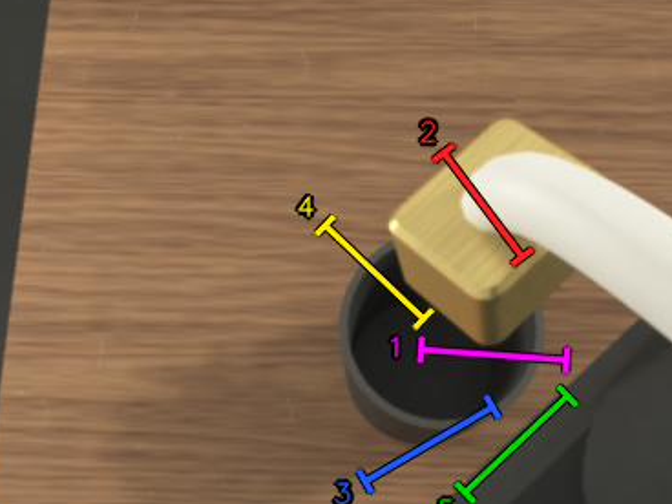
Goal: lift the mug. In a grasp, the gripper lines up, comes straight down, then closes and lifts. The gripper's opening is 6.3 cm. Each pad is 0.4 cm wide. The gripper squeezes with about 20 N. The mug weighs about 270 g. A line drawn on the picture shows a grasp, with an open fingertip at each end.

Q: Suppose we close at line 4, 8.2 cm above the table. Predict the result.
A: It's held firmly, and lifts cleanly.
